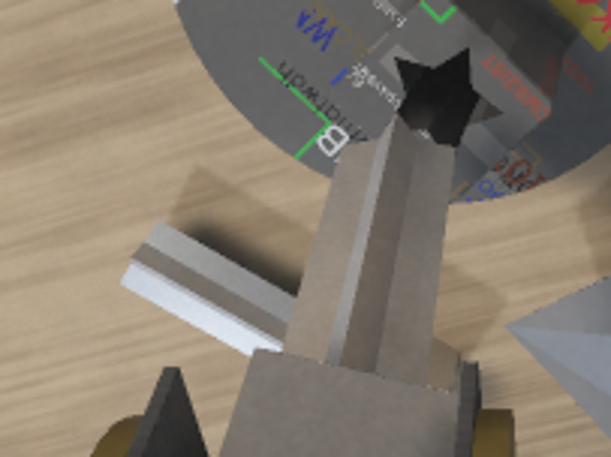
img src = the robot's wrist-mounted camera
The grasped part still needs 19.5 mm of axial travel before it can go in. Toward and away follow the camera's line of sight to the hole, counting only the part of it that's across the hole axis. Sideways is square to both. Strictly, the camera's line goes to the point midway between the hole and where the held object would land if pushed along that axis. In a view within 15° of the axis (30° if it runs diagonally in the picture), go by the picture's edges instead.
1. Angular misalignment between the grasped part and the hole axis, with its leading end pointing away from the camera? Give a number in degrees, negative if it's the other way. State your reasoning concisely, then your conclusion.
Leading end at (400, 161)
30 mm back along its center line: (369, 313)
If it were straight, that would be at (341, 259)
The difference has a component of 38.2 px away from the camera
At about 7.91 px/mm, that's 38.2 / 7.91 = 4.8 mm
Its rear end leans asin(4.8 / 30) = 9° that way, so its leading end points toward the camera
So: -9
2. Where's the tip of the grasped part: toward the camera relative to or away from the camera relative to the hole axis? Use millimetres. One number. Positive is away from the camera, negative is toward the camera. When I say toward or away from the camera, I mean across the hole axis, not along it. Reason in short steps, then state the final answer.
Leading end at (400, 161), hole at (440, 102)
Gap along the axis ≈ 19.5 mm
Pushed straight in, it lands at (426, 117)
Its miss has a component of 20.1 px away from the camera
Scale that way ≈ 6.06 px/mm
Offset = 20.1 / 6.06 = 3.3 mm
So: 3.3
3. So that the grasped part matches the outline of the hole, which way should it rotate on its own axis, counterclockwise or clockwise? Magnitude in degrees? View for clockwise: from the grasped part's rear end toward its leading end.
clockwise, 25°
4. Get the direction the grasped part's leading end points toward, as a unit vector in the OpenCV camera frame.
[-0.01, -0.58, 0.82]
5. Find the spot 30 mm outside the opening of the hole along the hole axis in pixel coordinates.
(400, 173)
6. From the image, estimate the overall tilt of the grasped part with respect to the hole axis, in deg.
14°
